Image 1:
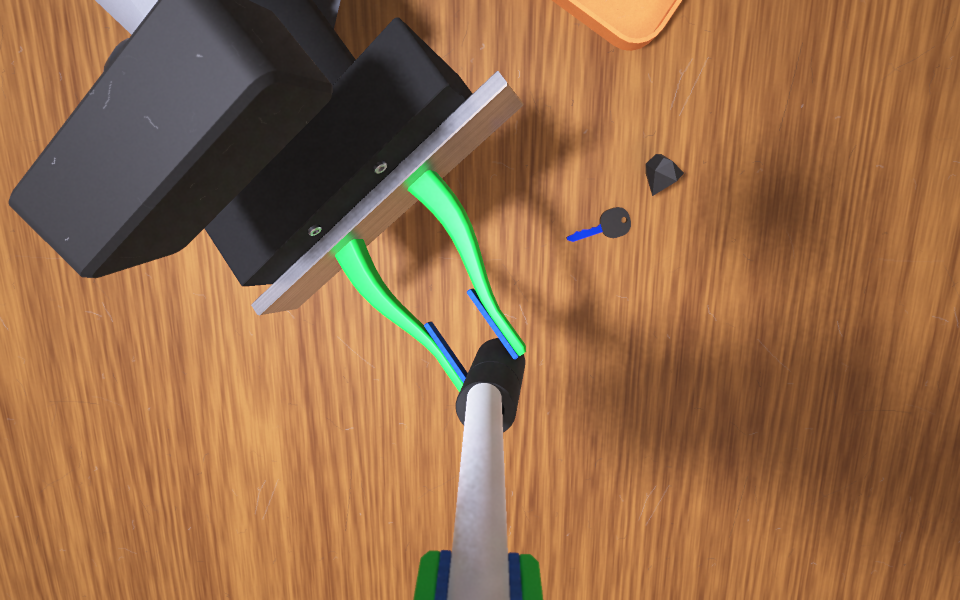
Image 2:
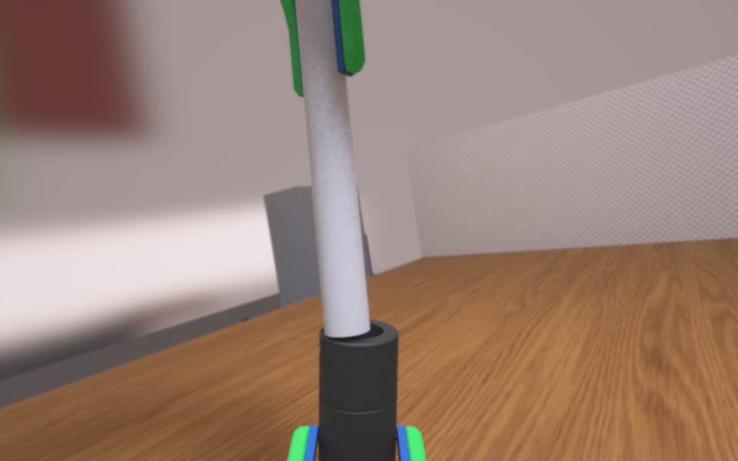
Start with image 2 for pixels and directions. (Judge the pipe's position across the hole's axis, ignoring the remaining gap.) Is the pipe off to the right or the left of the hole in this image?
The left
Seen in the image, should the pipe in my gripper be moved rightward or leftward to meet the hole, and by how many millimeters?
Rightward, 2.8 mm
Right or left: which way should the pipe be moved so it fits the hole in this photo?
right
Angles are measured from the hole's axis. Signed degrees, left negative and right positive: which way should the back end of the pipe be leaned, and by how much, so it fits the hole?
+6°
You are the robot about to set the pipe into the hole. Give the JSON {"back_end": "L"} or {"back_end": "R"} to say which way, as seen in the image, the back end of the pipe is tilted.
{"back_end": "L"}
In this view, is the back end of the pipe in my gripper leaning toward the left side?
Yes
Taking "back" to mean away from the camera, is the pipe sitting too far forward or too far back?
too far forward
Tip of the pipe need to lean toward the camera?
No
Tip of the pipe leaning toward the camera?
Yes
